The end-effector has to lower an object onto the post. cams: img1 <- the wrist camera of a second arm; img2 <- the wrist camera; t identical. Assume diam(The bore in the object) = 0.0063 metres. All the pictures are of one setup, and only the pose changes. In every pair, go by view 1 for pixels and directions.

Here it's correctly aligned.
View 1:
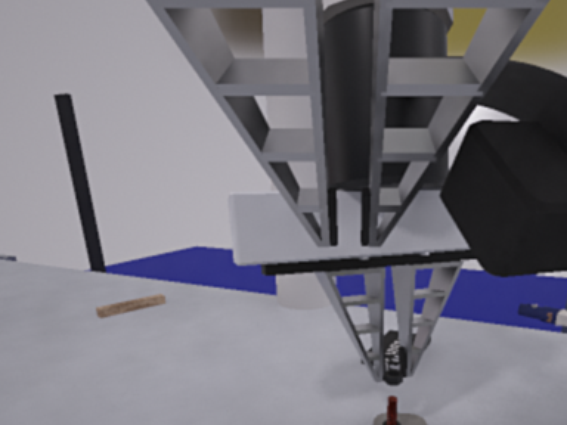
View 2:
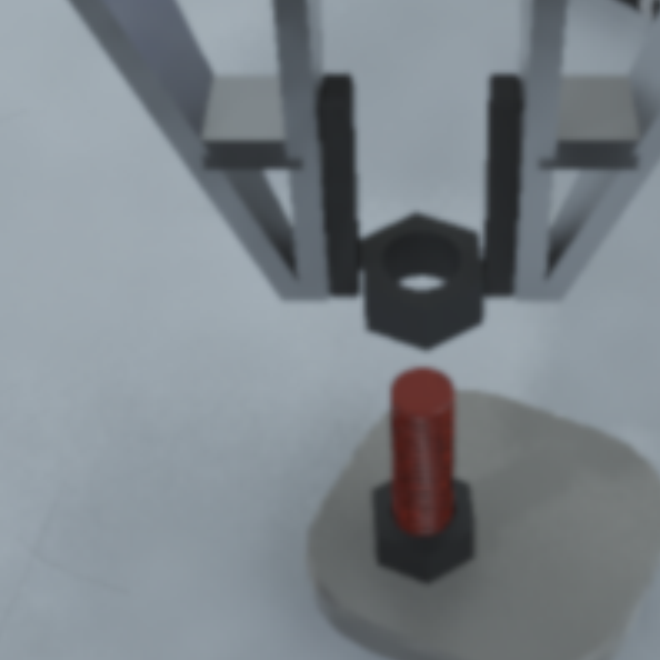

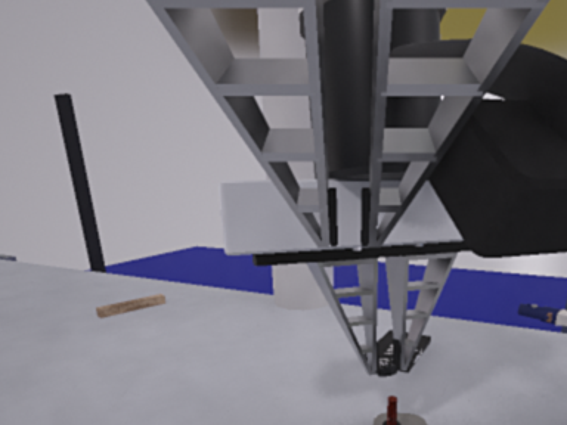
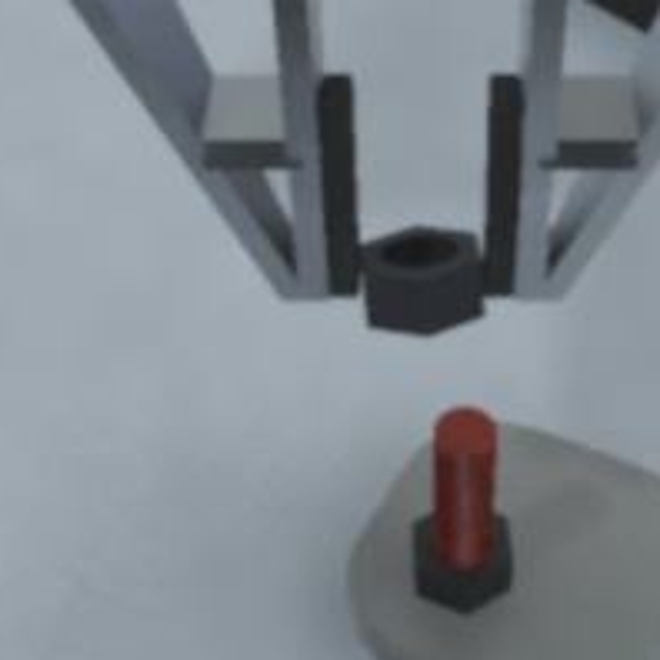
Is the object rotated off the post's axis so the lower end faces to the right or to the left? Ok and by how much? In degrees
right, 13°

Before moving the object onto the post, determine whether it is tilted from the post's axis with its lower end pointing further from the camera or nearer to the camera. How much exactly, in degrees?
nearer, 17°
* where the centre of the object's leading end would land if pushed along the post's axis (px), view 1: (386, 399)
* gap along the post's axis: 15 mm
